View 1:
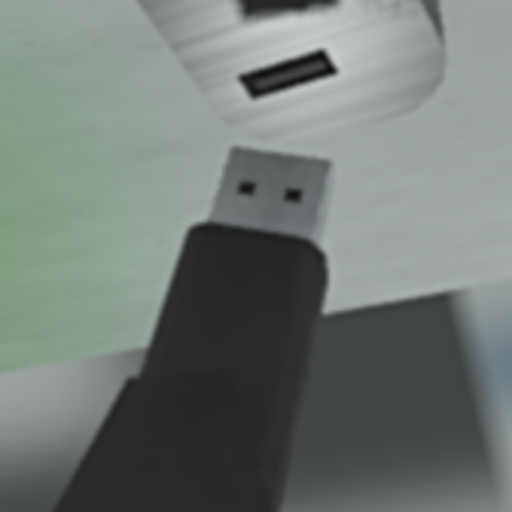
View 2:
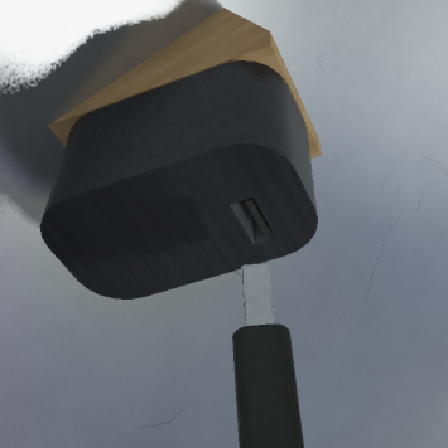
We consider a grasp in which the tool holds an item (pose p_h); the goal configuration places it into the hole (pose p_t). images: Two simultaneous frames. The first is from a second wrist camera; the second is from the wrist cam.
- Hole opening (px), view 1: (287, 74)
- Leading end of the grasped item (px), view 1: (282, 163)
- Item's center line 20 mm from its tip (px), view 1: (240, 319)
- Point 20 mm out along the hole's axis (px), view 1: (280, 200)
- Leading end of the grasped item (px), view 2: (255, 280)
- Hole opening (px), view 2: (253, 221)
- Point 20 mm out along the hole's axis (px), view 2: (255, 305)
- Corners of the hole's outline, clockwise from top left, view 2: (229, 204), (253, 196), (276, 238), (254, 245)
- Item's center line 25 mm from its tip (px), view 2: (268, 423)
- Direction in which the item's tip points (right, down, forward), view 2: [-0.10, -0.75, 0.65]
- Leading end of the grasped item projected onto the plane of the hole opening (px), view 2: (254, 221)
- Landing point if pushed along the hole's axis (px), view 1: (287, 75)
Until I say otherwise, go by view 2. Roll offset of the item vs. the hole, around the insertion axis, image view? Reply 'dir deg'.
cw 21
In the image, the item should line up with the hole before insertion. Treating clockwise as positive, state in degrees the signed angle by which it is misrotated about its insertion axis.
+21°
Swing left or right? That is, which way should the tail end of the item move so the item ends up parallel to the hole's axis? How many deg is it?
Left, 4°
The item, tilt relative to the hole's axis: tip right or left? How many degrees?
Left, 4°
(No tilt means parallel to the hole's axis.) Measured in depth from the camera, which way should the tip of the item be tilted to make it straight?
Away from the camera
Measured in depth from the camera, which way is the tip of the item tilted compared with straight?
Toward the camera
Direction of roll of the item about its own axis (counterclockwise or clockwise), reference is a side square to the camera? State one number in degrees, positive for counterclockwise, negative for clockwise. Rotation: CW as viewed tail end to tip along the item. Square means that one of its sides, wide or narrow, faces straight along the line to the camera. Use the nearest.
-2
